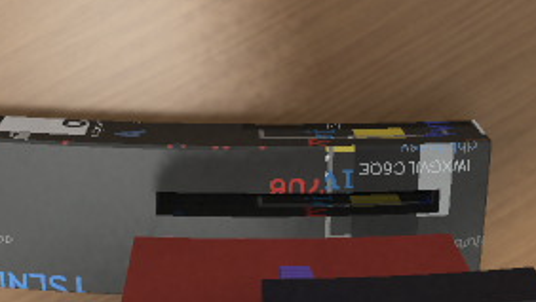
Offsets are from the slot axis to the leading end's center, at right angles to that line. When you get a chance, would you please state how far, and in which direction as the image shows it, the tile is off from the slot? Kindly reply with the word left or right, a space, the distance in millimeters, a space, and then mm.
left 3 mm
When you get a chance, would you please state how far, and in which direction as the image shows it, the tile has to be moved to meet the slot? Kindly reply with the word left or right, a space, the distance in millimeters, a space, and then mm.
right 3 mm
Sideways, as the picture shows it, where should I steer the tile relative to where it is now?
Further right
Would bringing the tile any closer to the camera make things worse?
Yes
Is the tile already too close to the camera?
Yes
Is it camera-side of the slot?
Yes.
